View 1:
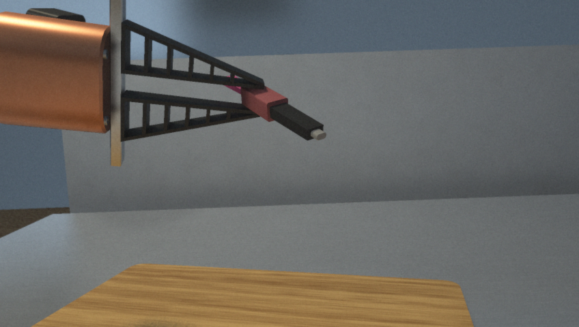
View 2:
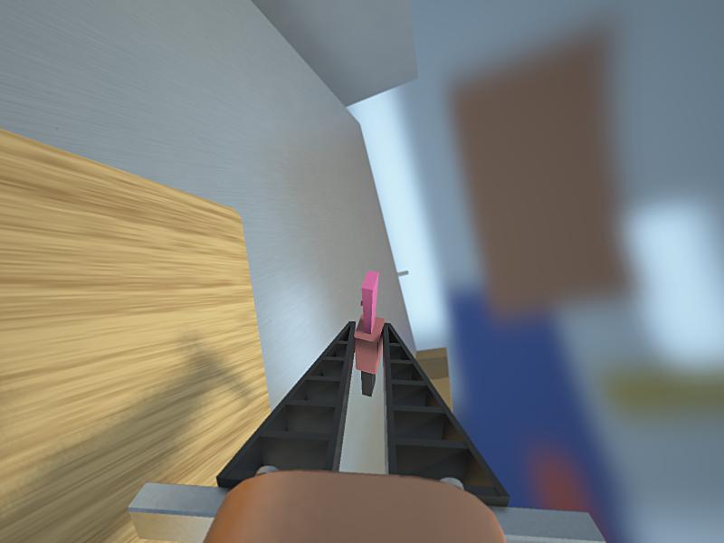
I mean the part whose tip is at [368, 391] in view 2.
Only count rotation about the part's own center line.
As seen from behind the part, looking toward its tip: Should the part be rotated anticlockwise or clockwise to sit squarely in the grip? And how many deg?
Anticlockwise, 13 degrees
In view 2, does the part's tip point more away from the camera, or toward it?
Away
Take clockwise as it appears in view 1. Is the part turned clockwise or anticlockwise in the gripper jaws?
Anticlockwise
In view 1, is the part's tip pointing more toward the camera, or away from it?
Toward
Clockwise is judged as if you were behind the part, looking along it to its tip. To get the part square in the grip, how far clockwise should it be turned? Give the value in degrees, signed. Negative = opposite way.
-13
